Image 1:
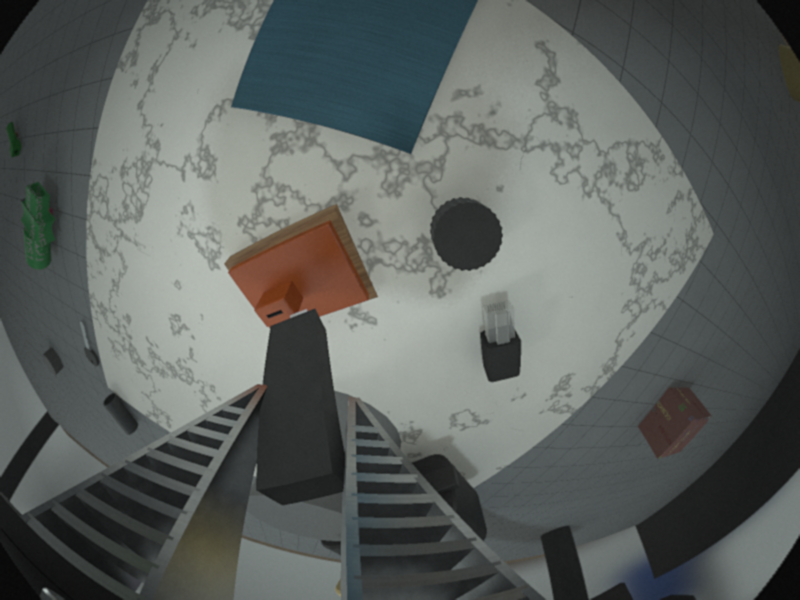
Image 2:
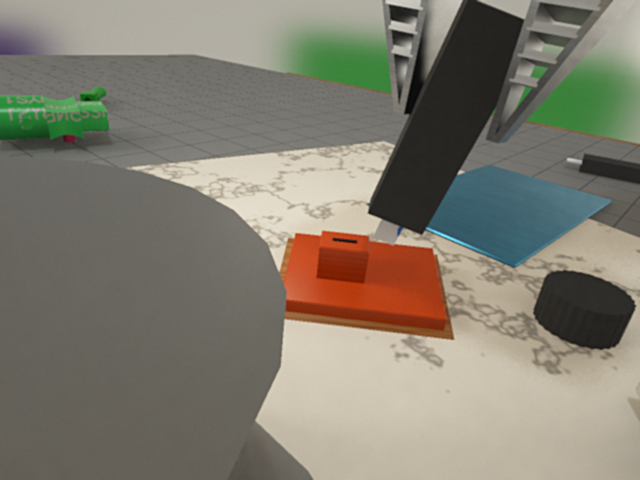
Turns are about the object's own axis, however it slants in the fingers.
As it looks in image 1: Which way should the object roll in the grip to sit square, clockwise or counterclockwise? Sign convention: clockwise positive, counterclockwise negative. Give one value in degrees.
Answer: 26.0
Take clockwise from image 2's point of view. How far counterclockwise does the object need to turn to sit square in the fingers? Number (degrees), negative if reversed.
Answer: -26.0
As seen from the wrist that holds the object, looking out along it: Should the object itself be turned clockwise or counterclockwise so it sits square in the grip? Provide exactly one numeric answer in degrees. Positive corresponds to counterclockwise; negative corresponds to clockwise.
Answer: -26.0
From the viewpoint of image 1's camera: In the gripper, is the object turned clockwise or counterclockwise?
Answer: Counterclockwise
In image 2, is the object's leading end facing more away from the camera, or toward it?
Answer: Away
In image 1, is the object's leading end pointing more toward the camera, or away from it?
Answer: Away
